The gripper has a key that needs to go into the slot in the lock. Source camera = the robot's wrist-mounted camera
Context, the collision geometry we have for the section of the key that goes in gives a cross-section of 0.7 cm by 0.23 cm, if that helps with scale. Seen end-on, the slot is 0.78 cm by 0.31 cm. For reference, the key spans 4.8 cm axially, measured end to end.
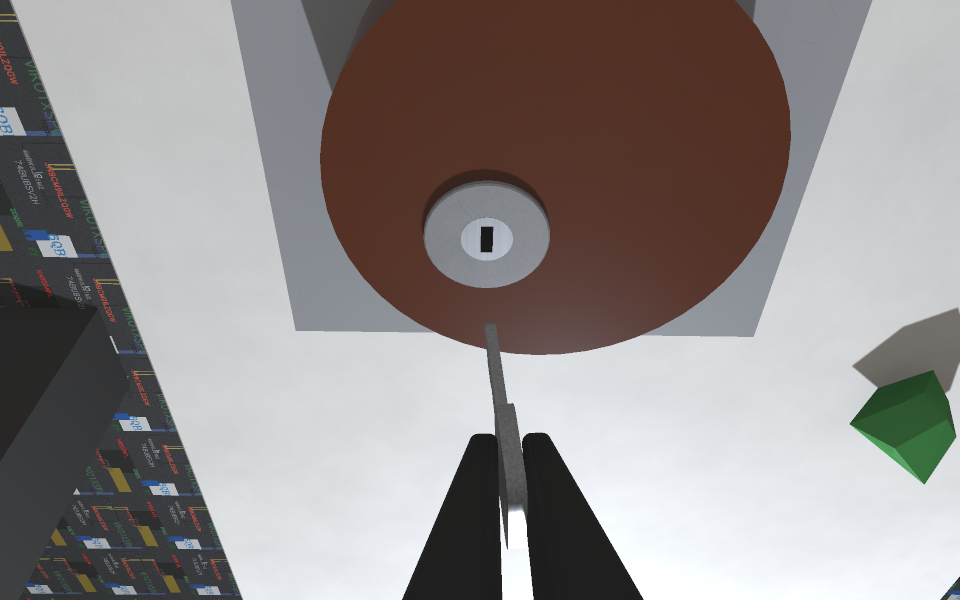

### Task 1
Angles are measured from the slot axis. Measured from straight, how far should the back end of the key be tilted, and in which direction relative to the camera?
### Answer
5°, toward the camera

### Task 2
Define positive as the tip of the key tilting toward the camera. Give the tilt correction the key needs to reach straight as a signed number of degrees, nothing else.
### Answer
-5

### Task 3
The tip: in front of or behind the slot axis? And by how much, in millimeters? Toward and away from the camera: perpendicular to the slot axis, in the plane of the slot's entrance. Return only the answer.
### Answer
Behind, 0.7 mm

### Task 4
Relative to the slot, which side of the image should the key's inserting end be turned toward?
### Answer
Right

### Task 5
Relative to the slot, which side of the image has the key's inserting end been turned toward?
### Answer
Left

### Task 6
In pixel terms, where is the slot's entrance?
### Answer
[486, 239]

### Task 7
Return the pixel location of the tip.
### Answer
[489, 325]

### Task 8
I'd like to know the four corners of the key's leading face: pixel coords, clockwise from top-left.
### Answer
[483, 322], [494, 321], [494, 328], [484, 329]

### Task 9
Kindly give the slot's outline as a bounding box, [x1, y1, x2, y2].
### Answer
[480, 226, 493, 252]

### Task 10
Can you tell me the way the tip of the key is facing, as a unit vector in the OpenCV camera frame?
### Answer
[-0.09, -0.69, 0.72]

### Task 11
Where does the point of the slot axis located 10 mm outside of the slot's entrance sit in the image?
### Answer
[487, 263]

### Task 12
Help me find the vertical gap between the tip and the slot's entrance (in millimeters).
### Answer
31.5 mm

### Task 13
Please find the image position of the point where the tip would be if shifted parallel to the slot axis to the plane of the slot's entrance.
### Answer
[487, 241]

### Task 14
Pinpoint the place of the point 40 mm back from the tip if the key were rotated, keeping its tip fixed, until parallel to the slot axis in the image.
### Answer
[491, 480]
